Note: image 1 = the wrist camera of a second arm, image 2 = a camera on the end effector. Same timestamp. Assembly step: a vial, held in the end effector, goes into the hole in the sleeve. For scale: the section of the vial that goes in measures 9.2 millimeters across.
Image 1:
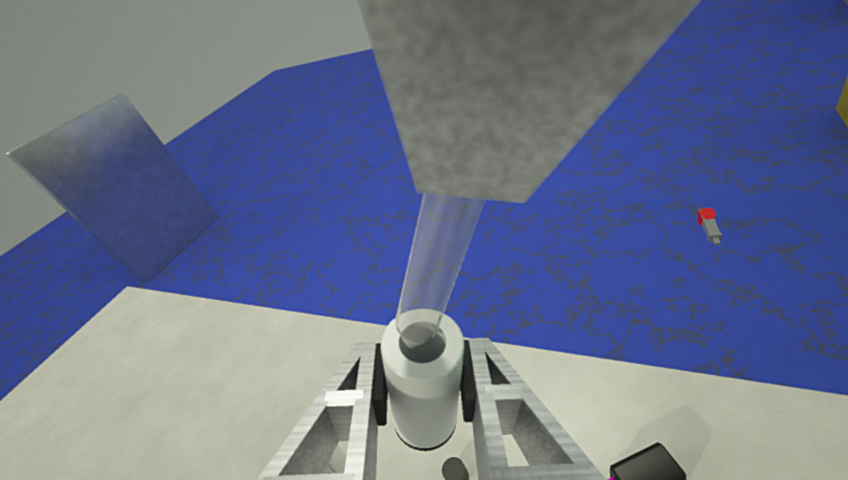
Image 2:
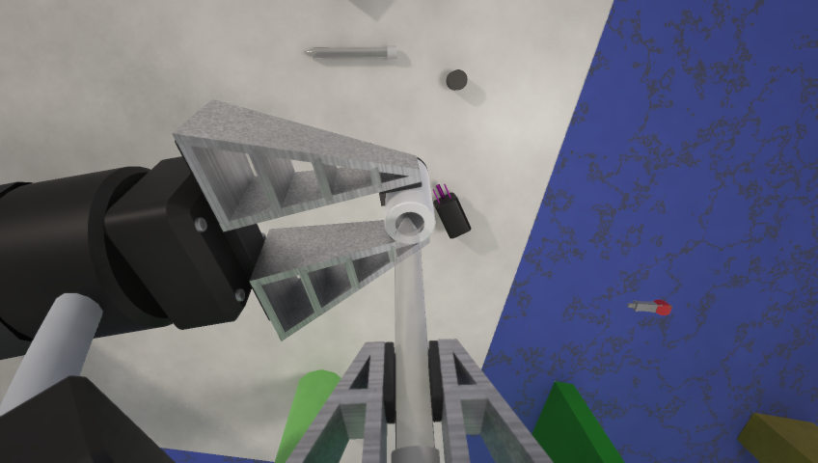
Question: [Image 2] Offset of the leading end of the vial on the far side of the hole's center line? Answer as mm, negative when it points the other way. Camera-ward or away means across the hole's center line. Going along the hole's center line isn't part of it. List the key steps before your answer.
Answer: Image 2: tip at [406, 219], hole at [410, 224]
Image 1: tip at [410, 343], hole at [422, 341]
Let g be the gap along the axis, d the offset away from image 2's camera, and s the offset to the right in image 2
s ≈ -1.1 mm
In image 2 it looks -1.8 mm out along the axis: 0.56 g + 0.83 d + 0.01 s = -1.8
In image 1 it looks -2.6 mm across the axis (right is positive): 0.99 d + 0.11 s = -2.6
Solving: g = 0.5 mm, d = -2.5 mm
Answer: -2.5
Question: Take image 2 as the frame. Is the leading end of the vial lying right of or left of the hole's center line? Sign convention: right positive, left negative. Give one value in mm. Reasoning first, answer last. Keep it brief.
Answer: Tip at [406, 219], hole at [410, 224]
Gap along the axis ≈ 0.6 mm
Pushed straight in, it lands at [406, 218]
Its miss has a component of 3.1 px left
Scale that way ≈ 2.69 px/mm
Offset = 3.1 / 2.69 = 1.2 mm
Answer: -1.2
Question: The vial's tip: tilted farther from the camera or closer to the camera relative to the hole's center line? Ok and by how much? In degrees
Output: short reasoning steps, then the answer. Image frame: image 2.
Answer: If it were straight, the vial would be seen about 33° from end-on
It's seen about 44° from end-on
Its back end leans 44 - 33 = 11° farther from the camera, so its tip points closer to the camera
Answer: 11 deg closer
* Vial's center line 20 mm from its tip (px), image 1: [426, 289]
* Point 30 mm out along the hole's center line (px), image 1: [419, 248]
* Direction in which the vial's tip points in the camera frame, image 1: [-0.17, 0.70, 0.69]
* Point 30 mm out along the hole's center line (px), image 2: [412, 278]
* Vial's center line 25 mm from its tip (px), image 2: [408, 273]
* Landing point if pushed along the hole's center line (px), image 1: [411, 345]
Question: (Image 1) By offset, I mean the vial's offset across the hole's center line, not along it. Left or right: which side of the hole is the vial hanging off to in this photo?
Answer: left
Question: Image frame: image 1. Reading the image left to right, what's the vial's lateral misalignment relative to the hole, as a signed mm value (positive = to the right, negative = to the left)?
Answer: -2.6 mm
